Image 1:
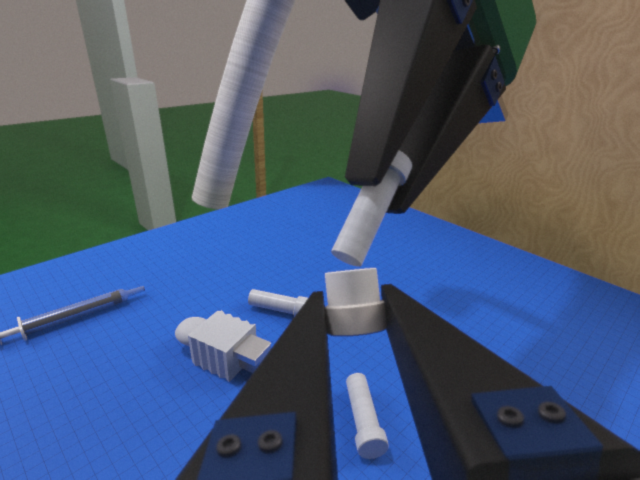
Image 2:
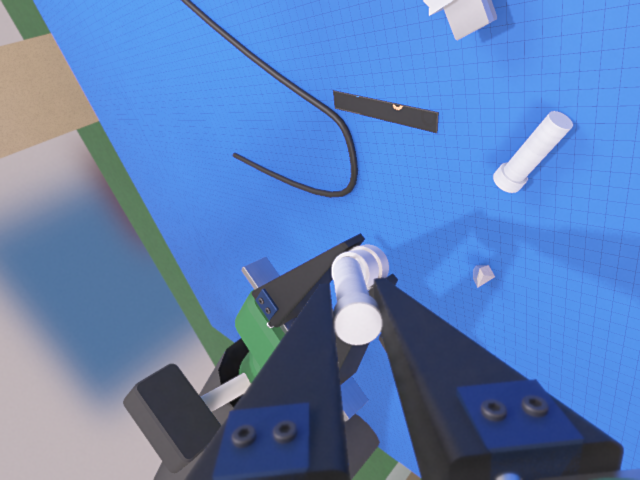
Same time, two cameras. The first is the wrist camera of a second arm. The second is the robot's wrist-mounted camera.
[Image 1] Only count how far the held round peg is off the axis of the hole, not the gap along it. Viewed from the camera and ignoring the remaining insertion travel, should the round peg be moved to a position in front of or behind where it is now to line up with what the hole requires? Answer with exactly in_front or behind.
in_front
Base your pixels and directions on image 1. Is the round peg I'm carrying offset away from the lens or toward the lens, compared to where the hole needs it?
It's offset away from the lens.
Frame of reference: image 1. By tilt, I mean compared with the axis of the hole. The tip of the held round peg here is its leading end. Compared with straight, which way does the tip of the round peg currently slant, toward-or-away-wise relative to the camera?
Toward the camera
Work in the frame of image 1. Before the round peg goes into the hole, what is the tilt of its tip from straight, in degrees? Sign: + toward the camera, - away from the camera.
+16°
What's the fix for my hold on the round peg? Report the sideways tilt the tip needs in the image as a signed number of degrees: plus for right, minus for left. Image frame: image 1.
30°
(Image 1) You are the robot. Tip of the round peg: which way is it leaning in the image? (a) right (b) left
b
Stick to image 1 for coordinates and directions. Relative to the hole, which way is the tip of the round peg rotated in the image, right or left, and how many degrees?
Left, 30 degrees
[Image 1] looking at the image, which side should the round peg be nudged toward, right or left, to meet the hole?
right
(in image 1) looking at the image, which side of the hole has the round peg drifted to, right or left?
left
